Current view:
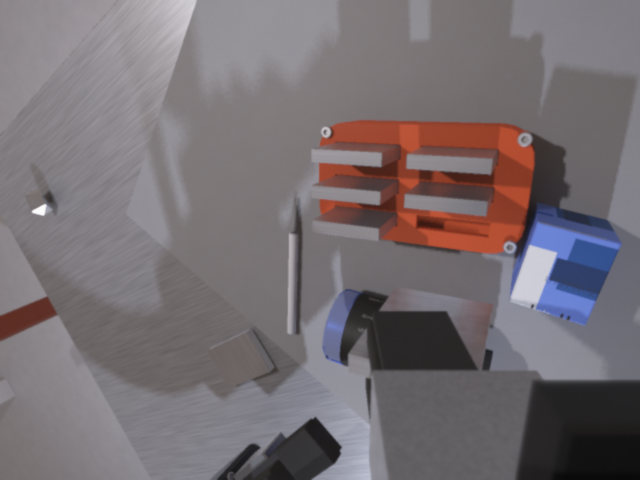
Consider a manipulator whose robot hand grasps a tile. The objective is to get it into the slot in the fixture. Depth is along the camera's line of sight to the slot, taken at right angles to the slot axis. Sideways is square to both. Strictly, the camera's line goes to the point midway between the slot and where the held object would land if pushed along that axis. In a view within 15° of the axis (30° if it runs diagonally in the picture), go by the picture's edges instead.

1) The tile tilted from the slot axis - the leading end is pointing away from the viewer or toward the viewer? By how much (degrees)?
0°
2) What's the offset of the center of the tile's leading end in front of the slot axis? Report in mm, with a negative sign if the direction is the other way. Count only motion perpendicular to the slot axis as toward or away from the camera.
-7
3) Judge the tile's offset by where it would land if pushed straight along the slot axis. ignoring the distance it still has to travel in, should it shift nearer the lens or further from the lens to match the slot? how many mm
nearer the lens, 7 mm
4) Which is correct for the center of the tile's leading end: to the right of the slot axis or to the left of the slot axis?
Right
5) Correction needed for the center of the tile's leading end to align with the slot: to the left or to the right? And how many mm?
Left, 11 mm
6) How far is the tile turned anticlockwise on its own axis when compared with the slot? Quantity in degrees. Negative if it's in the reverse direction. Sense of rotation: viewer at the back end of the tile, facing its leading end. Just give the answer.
0
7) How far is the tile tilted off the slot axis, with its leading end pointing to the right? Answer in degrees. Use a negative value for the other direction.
0
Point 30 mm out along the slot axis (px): (440, 243)
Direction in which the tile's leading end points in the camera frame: [0.41, -0.28, 0.87]
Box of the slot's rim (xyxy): [416, 215, 490, 237]
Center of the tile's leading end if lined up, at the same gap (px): (422, 272)
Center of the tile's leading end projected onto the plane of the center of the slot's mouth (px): (465, 247)
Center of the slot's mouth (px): (451, 225)
